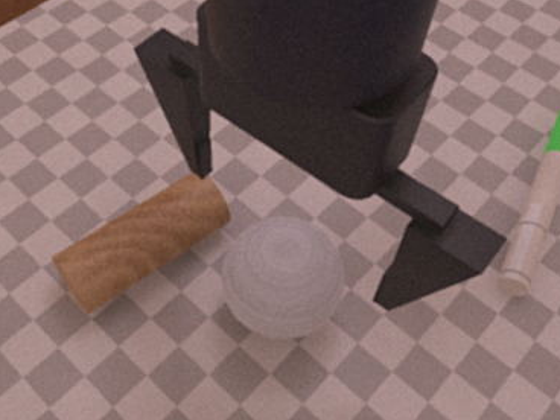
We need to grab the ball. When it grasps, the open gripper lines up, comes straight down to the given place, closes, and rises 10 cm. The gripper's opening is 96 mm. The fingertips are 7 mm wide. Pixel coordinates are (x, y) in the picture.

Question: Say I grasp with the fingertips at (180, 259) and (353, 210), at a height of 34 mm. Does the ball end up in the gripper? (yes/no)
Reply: no
